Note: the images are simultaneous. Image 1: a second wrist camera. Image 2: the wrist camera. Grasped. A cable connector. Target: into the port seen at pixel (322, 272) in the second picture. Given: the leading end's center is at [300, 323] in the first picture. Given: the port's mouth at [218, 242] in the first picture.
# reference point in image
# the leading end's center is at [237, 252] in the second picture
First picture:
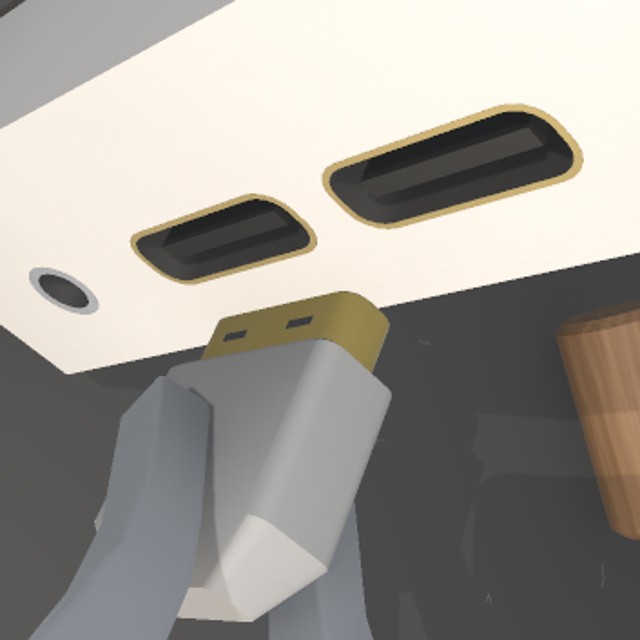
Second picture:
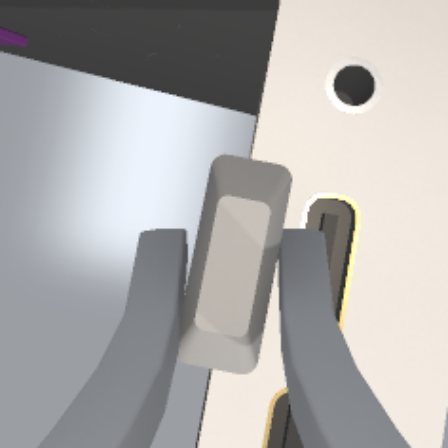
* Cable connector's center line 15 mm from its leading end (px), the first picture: [248, 442]
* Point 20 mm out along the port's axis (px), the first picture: [136, 405]
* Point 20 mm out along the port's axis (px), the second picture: [334, 282]
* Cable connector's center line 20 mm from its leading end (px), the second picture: [235, 259]
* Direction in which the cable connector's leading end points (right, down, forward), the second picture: [0.00, 0.13, 0.99]
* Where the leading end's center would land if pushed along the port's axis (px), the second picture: [237, 252]
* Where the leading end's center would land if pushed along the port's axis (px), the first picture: [301, 320]
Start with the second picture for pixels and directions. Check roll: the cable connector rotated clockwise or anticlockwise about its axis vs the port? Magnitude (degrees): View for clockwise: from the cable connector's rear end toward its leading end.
1 deg clockwise
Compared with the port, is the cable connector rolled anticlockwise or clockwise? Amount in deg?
1 deg clockwise
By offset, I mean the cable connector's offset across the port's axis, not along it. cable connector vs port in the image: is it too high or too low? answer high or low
high
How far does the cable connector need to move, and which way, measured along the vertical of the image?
3.1 mm toward the bottom
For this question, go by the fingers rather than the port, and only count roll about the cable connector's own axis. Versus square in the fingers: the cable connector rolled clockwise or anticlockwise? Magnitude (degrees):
11 deg clockwise
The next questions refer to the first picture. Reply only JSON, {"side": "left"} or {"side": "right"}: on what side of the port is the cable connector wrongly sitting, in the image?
{"side": "right"}
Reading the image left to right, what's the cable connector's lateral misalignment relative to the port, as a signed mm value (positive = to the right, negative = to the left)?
+11.4 mm
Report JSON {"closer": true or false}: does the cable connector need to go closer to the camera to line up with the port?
{"closer": true}
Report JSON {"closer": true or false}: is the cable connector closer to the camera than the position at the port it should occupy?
{"closer": false}
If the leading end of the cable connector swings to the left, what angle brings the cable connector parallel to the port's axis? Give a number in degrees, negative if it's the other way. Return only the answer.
0
